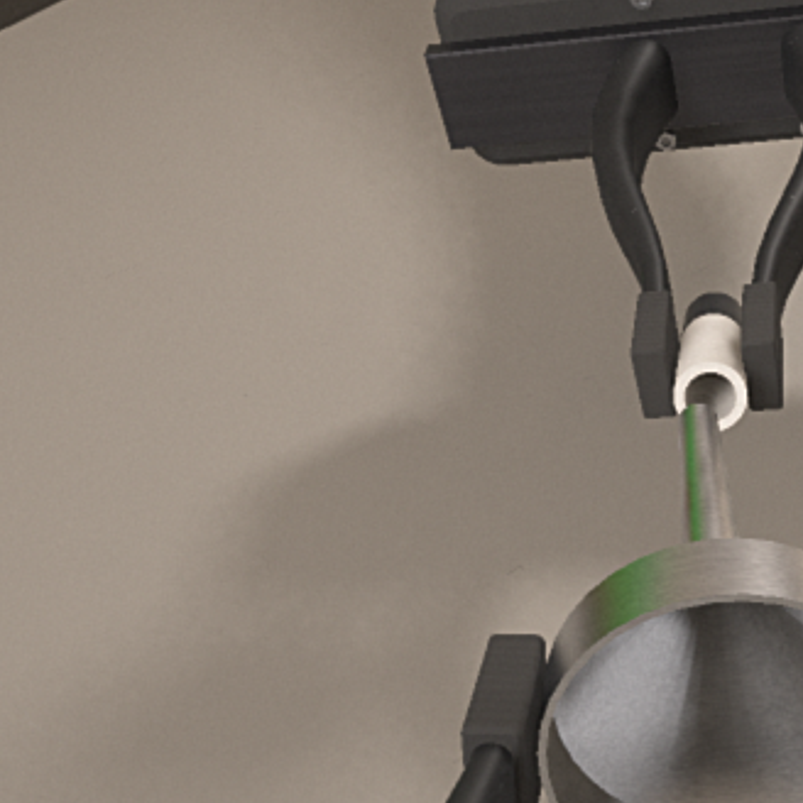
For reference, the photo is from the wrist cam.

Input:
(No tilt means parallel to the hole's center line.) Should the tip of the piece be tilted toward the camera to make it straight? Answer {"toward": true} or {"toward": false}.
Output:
{"toward": false}
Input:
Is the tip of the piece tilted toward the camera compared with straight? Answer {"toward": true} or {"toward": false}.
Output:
{"toward": true}
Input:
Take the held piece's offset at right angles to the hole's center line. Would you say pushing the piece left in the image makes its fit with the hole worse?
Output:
Yes
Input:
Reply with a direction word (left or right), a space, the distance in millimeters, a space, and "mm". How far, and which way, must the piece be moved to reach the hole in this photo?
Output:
right 1.6 mm
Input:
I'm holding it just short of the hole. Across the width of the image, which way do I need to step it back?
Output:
To the right.
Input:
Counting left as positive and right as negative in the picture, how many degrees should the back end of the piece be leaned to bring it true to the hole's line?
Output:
5°
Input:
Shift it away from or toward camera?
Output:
Away
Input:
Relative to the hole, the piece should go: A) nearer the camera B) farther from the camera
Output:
B
